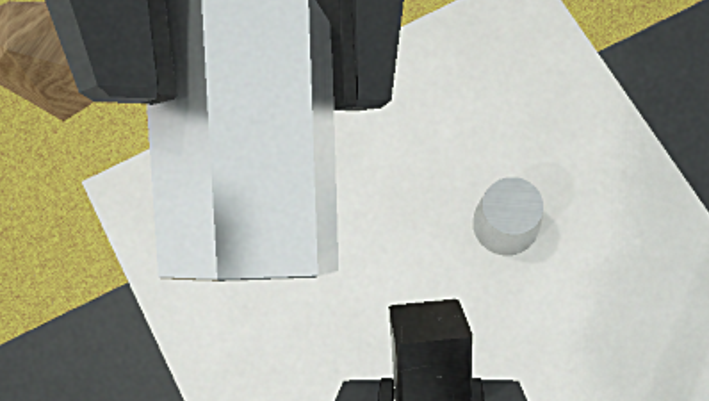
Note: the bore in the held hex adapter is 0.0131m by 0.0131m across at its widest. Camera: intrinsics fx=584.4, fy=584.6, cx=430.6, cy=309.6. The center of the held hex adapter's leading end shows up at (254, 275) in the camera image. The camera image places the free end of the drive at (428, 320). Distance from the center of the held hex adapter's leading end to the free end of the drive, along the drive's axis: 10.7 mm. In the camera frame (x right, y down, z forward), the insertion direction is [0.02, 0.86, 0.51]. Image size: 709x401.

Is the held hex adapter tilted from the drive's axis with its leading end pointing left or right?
left
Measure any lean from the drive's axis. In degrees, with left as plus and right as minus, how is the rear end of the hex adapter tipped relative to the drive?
-5°
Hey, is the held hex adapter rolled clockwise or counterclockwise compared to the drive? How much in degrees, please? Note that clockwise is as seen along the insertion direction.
18 deg counterclockwise
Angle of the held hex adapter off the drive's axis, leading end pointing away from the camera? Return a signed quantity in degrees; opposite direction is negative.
-24
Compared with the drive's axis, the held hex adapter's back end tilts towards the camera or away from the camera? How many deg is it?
24 deg away
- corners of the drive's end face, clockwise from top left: (388, 305), (458, 298), (473, 336), (395, 344)
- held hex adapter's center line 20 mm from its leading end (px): (248, 143)
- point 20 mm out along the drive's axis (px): (425, 207)
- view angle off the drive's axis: 58 deg
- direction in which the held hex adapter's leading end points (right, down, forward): [0.01, 0.99, 0.12]
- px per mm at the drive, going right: 5.9
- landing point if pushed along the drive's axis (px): (266, 333)
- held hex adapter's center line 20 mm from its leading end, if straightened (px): (228, 146)
